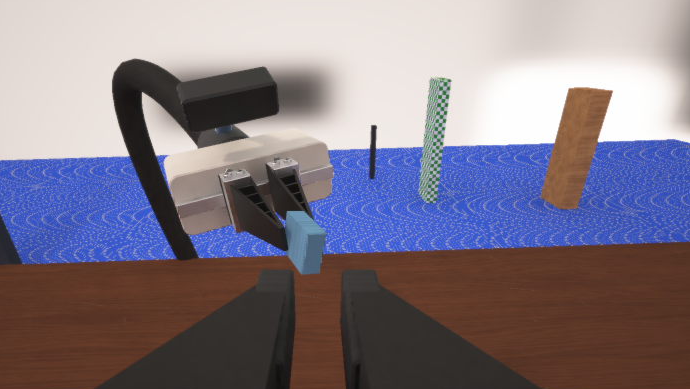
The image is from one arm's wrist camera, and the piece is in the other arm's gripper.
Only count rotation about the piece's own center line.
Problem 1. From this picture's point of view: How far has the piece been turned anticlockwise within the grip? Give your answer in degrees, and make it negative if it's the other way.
-17.2

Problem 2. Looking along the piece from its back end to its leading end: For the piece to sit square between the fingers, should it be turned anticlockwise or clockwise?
Clockwise

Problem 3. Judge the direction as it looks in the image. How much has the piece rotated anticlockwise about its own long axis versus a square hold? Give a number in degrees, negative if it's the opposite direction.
-17.2

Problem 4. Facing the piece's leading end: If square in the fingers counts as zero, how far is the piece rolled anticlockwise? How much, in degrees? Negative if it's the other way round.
-17.2

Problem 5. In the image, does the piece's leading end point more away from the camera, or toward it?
Toward
